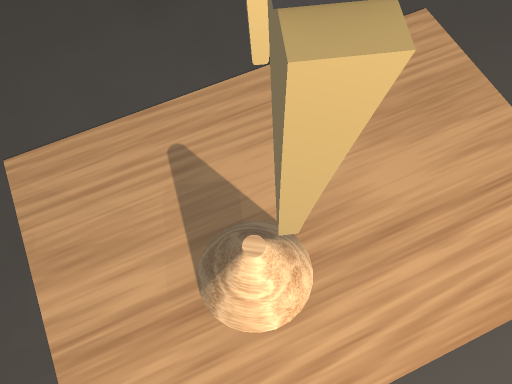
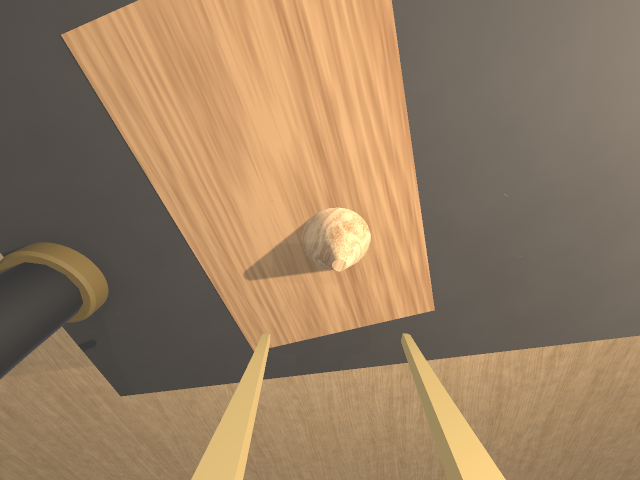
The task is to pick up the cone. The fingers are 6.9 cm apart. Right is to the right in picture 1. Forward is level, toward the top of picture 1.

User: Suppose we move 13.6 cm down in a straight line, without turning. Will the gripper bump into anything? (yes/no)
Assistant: yes
